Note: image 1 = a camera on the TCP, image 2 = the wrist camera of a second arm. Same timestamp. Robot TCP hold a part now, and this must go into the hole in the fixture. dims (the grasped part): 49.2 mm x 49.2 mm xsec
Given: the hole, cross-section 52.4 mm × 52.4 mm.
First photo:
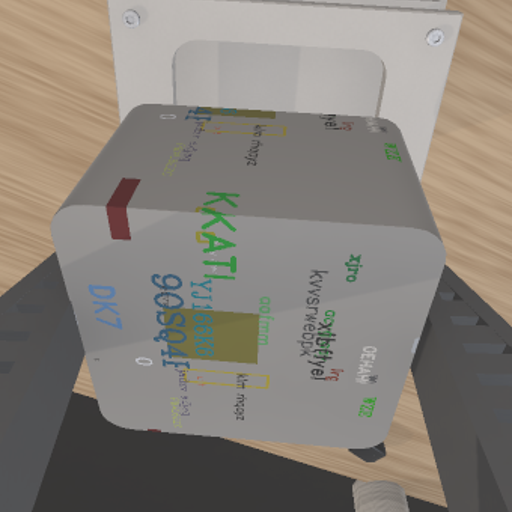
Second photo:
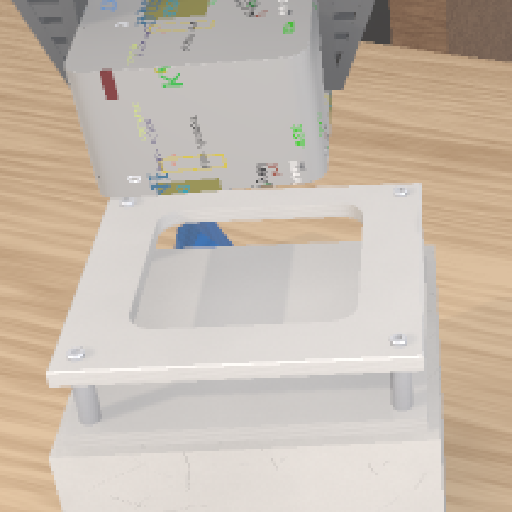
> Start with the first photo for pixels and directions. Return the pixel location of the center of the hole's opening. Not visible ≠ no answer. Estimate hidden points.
[273, 145]
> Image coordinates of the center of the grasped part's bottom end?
[258, 224]
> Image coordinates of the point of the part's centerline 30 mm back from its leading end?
[243, 347]
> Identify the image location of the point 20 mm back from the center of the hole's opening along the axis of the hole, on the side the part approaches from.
[273, 182]
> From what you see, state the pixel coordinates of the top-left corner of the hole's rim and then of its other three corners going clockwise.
[170, 38], [391, 51], [356, 232], [178, 221]
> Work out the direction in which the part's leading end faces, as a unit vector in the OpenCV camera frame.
[0.07, -0.56, 0.82]
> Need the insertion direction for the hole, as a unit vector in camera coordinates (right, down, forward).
[0.03, -0.51, 0.86]
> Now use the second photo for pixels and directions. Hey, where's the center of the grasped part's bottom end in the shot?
[222, 130]
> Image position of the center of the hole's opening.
[252, 261]
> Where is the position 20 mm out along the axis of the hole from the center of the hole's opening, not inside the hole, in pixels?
[242, 190]
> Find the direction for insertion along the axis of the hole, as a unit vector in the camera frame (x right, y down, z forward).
[0.01, 0.83, 0.55]
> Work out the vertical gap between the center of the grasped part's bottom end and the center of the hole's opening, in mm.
36.4 mm
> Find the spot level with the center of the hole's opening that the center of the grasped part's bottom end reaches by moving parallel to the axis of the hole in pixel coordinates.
[241, 264]
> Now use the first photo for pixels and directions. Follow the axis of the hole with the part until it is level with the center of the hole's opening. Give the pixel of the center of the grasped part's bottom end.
[263, 147]
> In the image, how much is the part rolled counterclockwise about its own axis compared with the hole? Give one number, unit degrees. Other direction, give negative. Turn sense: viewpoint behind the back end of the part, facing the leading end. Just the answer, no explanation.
1.0
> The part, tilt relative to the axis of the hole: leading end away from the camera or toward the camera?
toward
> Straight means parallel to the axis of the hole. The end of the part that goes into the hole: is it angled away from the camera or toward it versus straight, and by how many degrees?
Toward the camera, 3.8°
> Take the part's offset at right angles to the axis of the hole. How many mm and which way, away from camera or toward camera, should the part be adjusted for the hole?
0.7 mm toward the camera.
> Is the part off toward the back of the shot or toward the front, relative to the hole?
Toward the back
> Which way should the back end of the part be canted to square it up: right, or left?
It should be canted right.
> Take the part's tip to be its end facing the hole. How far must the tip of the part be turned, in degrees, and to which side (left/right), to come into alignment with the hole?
2.5 degrees, left
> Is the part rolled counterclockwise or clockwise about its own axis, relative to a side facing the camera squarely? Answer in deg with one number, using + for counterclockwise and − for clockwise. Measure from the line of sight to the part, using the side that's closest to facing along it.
4.0
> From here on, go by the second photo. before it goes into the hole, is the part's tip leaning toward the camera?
no
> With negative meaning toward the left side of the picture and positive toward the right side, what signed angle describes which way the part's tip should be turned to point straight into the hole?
-3.0°
